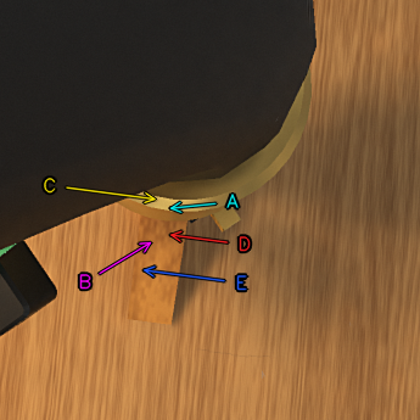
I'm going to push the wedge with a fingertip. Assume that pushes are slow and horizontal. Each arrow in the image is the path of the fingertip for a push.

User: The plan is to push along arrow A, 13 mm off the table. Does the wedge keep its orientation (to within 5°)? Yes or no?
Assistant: No
